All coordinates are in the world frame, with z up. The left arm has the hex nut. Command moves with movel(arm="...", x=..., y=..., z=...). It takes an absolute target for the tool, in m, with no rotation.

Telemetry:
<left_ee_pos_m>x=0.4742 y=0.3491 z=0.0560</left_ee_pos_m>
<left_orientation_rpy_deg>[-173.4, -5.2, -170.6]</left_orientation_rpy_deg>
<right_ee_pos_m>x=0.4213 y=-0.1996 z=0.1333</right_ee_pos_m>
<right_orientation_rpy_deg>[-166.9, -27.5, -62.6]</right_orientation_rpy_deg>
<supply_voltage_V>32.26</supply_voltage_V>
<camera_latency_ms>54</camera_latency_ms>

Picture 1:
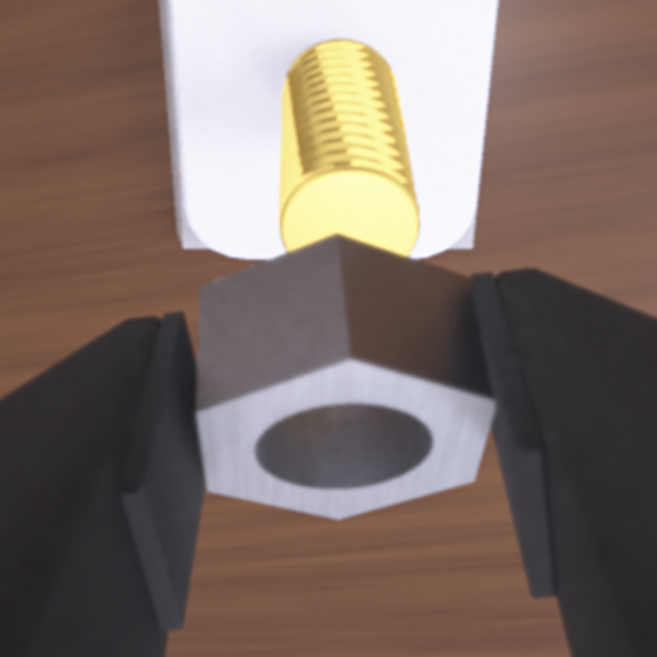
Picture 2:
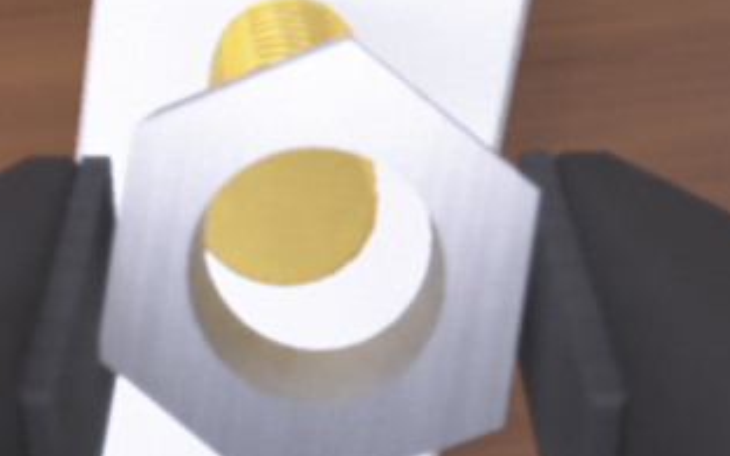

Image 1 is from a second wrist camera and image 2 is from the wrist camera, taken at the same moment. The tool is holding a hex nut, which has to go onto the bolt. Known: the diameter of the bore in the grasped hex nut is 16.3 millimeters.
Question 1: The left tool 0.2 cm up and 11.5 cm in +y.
movel(arm="left", x=0.4742, y=0.4641, z=0.0580)
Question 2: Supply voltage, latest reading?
32.26 V
